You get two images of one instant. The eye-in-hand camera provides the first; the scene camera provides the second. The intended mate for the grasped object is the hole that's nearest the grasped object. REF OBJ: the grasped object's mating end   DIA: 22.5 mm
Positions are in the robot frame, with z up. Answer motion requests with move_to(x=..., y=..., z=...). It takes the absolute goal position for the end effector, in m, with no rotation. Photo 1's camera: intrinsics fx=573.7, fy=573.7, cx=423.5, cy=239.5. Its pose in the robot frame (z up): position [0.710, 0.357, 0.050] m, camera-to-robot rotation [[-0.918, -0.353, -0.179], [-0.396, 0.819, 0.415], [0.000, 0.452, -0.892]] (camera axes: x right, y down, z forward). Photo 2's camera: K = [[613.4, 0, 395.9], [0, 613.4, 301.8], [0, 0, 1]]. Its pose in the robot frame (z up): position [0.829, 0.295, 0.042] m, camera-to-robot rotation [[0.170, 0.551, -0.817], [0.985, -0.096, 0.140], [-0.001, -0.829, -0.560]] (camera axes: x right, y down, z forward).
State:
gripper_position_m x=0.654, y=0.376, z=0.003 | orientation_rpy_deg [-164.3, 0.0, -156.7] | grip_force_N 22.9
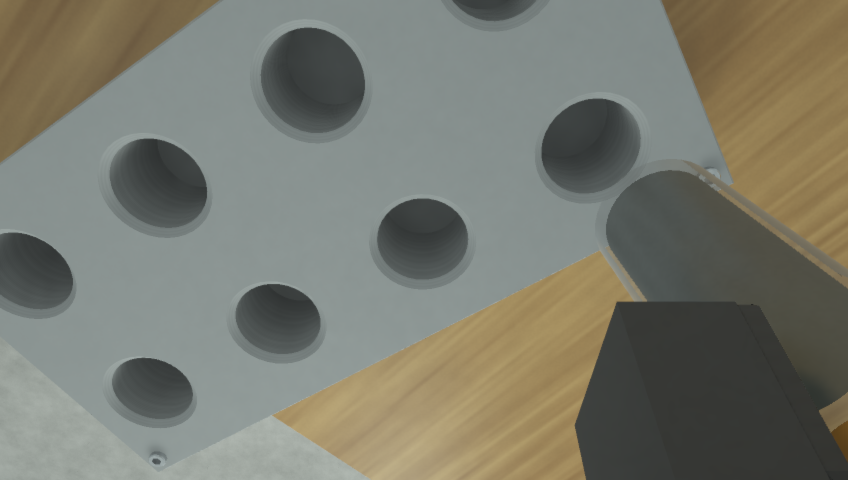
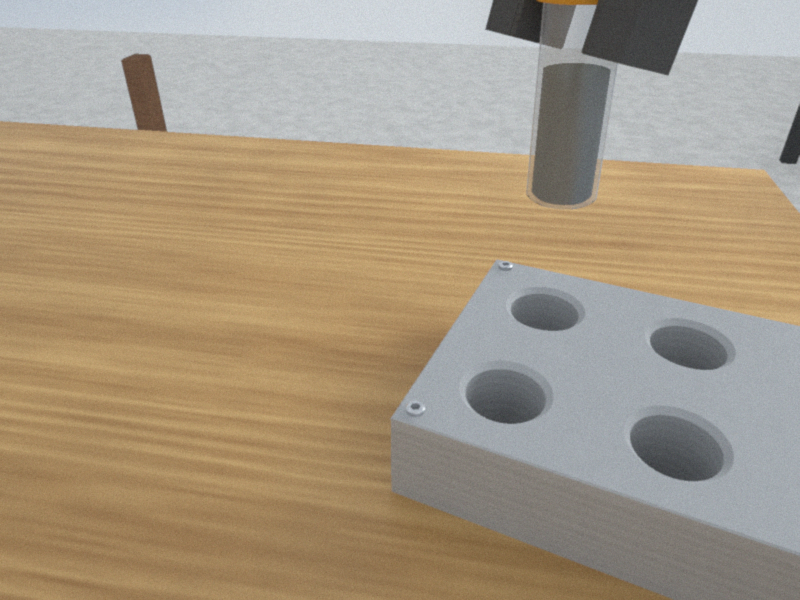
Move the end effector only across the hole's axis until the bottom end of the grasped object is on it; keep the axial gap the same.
move_to(x=0.652, y=0.378, z=0.003)
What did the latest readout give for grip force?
22.9 N
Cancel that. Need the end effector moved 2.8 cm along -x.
move_to(x=0.626, y=0.376, z=0.003)
